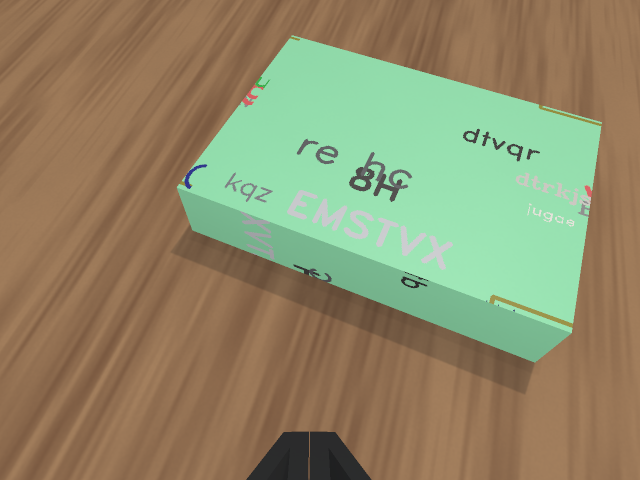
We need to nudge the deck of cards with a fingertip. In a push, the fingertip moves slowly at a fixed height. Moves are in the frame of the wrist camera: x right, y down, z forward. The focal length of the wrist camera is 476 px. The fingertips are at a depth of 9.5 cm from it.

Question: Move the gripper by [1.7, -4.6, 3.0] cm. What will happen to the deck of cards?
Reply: It slides along with almost no turn.

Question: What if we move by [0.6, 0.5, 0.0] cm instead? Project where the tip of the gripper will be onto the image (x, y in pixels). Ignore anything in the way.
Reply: [338, 466]

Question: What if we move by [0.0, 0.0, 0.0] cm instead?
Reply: [309, 441]

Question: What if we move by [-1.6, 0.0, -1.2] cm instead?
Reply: [217, 473]
